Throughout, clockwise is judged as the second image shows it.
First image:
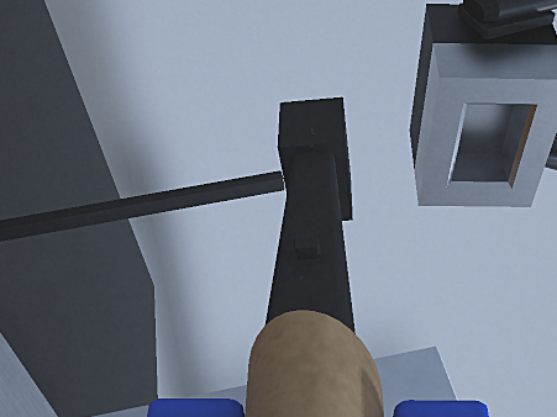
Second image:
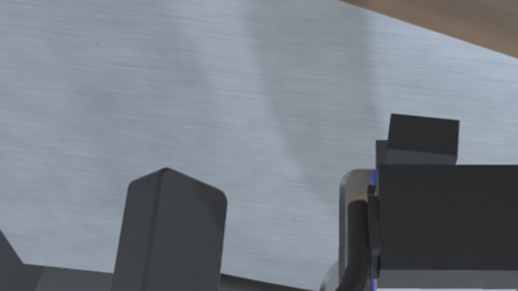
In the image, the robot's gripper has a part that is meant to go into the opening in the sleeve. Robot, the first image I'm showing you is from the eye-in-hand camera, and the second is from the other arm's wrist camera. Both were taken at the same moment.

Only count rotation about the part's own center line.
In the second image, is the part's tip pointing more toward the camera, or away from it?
toward
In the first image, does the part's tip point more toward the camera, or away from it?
away
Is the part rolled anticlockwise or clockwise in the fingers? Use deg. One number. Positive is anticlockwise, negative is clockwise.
-6.6
